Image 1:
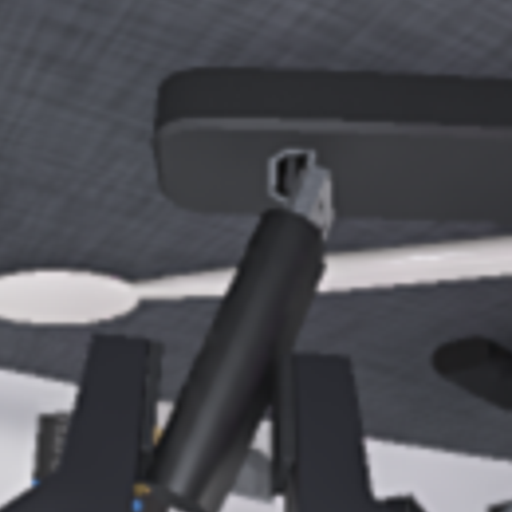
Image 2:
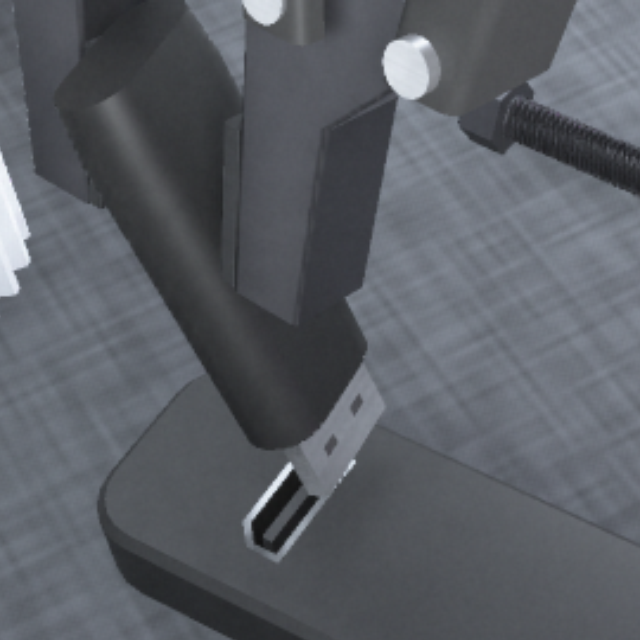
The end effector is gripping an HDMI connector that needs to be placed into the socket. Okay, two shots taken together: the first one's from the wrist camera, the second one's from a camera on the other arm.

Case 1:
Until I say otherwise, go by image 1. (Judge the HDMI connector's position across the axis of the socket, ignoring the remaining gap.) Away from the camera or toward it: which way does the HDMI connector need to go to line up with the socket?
away
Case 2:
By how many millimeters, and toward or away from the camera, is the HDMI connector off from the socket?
5.2 mm toward the camera.
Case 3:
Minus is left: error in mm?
4.1 mm
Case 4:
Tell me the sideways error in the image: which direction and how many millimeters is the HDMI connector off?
Right, 4.1 mm
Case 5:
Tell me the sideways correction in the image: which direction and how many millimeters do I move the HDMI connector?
Left, 4.1 mm
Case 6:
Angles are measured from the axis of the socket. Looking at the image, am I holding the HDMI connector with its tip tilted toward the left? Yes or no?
No
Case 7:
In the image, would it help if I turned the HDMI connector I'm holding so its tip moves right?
No
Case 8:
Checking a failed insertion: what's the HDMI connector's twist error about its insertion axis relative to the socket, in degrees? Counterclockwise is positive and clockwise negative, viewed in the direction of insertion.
7°
